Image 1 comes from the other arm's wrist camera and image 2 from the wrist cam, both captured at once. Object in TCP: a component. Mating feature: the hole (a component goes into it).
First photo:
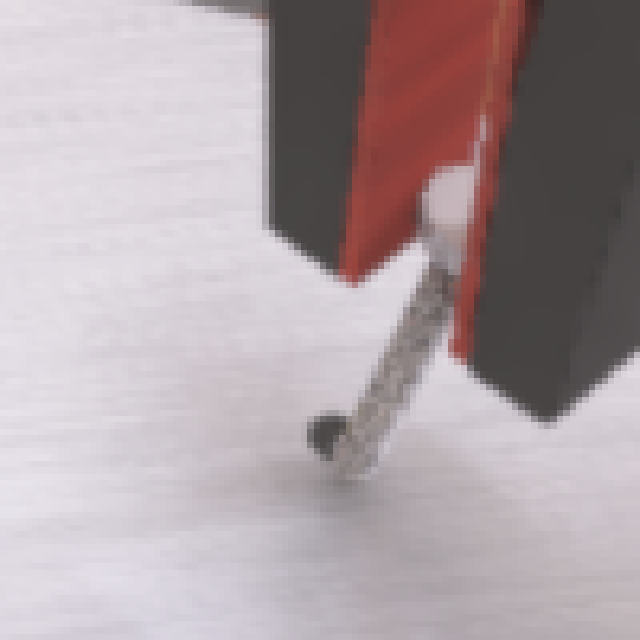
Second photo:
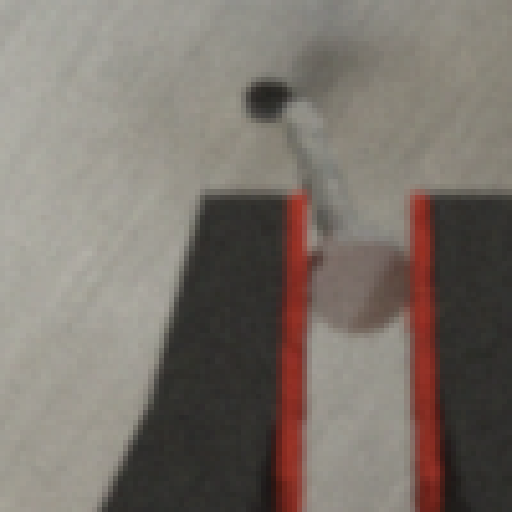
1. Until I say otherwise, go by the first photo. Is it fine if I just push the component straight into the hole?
Not yet. Swing the component's rear end 9° left, pivoting on its tip. Move the component 1 mm left and 2 mm away from the camera. Then push it straight in.
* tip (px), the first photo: [353, 462]
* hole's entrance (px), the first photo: [336, 437]
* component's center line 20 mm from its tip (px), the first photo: [449, 277]
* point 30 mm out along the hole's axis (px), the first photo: [397, 134]
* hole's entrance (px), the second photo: [267, 101]
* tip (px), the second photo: [298, 117]
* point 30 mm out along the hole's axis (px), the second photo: [277, 340]
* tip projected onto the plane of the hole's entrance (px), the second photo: [298, 113]
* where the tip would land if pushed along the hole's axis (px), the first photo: [352, 468]
